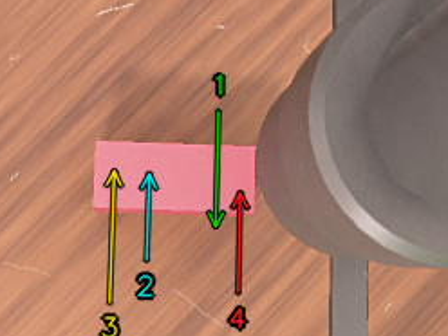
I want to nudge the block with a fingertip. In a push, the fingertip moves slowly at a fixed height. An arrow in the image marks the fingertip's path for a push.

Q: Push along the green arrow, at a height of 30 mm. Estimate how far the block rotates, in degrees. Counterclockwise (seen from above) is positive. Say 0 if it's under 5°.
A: -51
